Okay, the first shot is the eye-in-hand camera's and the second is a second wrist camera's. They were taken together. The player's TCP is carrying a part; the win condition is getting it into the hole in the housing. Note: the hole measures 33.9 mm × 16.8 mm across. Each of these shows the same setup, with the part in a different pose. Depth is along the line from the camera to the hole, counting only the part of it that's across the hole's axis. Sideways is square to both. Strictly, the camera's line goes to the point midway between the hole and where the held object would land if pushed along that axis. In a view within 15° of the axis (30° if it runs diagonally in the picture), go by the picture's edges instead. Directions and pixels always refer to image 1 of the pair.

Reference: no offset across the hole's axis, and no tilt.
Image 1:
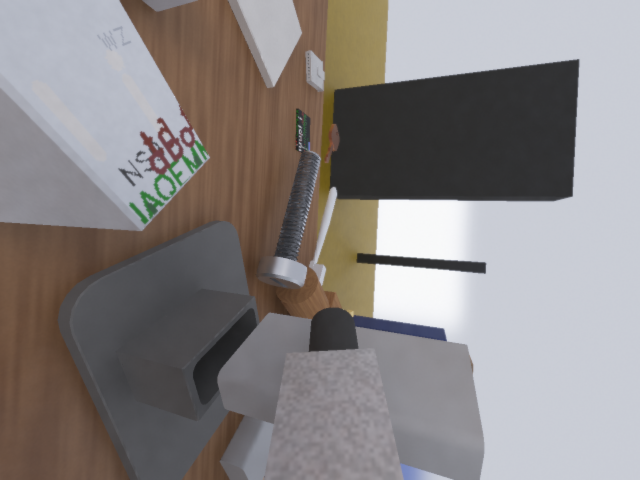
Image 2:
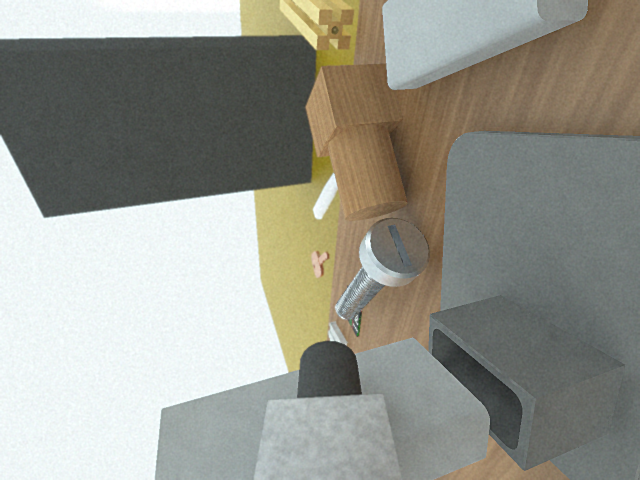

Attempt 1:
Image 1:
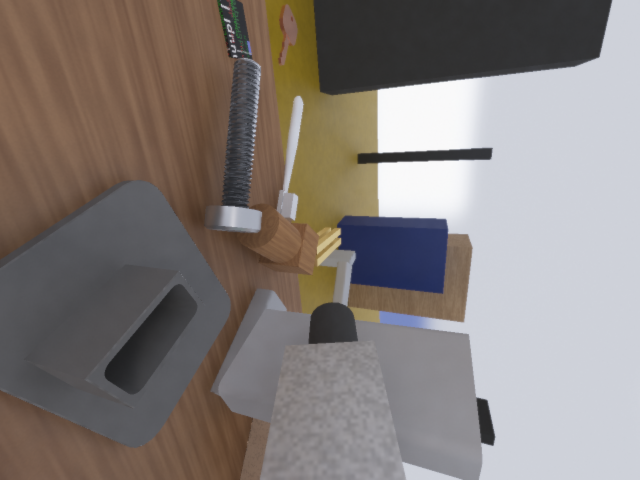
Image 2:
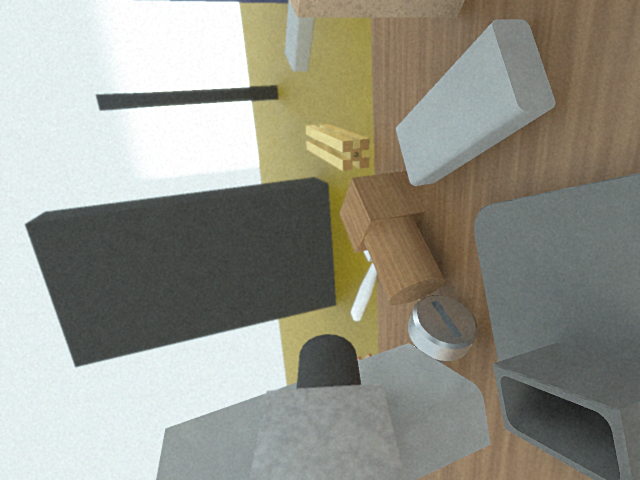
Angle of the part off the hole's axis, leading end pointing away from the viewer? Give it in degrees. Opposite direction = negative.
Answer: 3

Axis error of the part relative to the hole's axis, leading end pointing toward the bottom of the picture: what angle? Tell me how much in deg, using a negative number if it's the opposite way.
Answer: 1

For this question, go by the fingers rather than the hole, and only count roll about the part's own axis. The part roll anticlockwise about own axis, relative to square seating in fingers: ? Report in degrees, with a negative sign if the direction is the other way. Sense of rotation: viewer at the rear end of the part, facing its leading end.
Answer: 14

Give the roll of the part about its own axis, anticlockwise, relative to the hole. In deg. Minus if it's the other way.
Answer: -7
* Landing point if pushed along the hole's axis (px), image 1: [191, 341]
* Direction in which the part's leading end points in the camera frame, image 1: [-0.93, -0.01, 0.36]

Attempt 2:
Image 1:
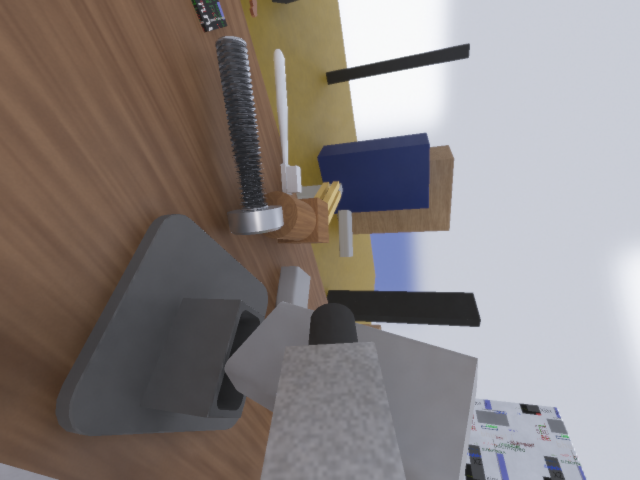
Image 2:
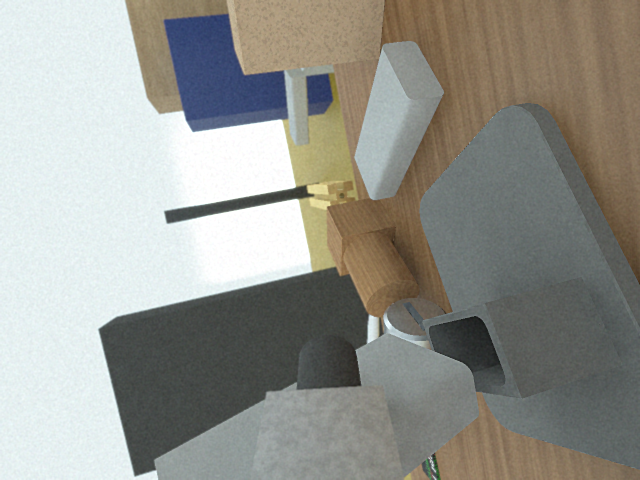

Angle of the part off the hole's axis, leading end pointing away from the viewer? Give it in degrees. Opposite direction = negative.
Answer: 13

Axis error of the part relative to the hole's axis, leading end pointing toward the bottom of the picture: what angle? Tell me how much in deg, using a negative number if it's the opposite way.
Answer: -13

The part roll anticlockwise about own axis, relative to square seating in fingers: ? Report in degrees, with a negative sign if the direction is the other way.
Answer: 12

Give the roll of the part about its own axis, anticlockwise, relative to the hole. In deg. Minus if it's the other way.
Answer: -26
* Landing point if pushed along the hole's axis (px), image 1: [241, 341]
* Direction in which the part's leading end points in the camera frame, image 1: [-0.83, -0.08, 0.55]

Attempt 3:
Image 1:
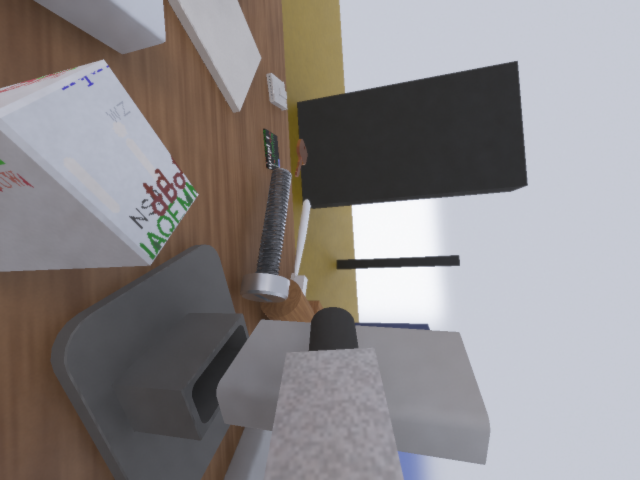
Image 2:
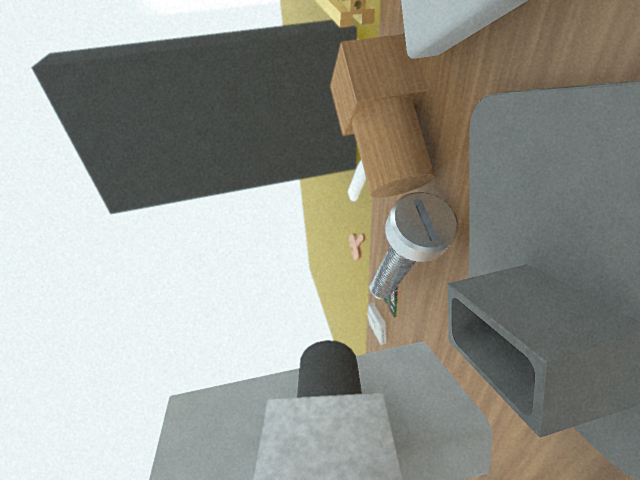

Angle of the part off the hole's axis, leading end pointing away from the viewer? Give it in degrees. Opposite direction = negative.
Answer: -2

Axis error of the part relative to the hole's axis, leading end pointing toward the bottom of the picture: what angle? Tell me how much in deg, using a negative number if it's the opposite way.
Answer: -2

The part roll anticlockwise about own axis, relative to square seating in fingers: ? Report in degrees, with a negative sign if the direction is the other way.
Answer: 0

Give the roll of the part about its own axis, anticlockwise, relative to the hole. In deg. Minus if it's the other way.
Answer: 0
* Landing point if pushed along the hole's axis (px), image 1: [212, 363]
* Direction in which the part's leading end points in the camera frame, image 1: [-0.97, 0.01, 0.23]
